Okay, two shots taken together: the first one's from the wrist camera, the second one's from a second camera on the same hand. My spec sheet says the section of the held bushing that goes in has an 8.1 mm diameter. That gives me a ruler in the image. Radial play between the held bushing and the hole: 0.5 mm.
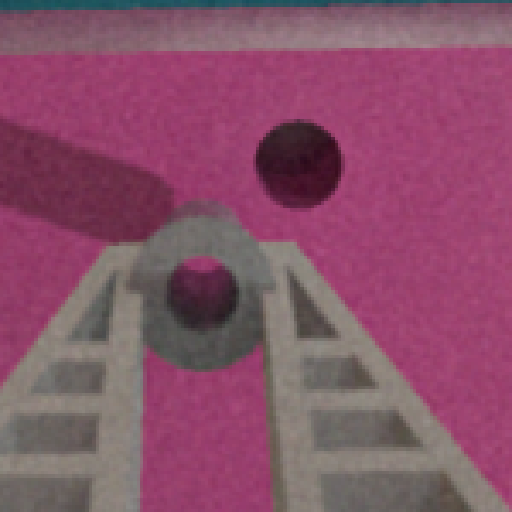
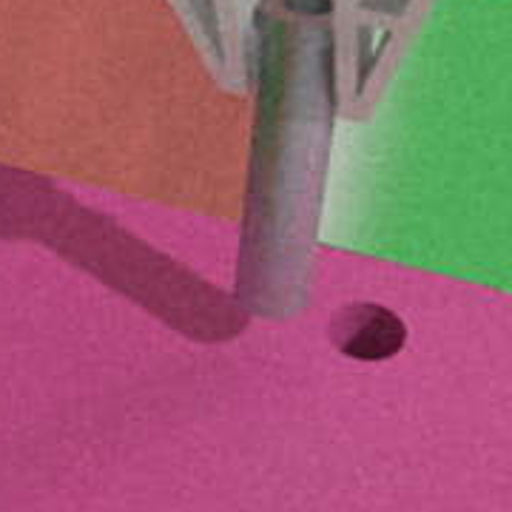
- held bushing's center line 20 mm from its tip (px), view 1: (202, 269)
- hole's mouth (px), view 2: (366, 330)
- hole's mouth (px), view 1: (298, 165)
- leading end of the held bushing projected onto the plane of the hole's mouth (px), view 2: (266, 343)
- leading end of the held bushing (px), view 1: (202, 242)
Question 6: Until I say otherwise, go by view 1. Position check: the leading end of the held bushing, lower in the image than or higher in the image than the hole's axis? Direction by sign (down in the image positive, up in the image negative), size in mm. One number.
5.9
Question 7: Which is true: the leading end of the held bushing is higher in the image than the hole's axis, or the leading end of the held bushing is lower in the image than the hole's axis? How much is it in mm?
5.9 mm lower
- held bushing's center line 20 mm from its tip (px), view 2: (292, 132)
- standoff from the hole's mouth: 7.2 mm
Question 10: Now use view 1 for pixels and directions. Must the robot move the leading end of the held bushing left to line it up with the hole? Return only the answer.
no
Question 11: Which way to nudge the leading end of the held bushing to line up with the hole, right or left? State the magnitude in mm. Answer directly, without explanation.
9.7 mm right
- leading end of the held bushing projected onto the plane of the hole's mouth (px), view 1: (202, 223)
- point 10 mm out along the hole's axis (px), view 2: (376, 264)
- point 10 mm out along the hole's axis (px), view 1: (306, 187)
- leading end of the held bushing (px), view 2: (270, 295)
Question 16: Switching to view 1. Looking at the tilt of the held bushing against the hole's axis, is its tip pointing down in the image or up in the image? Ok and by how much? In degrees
8° down
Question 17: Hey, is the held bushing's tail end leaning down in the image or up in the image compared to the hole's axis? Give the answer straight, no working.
up
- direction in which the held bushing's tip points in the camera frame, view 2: [-0.11, 0.89, 0.43]
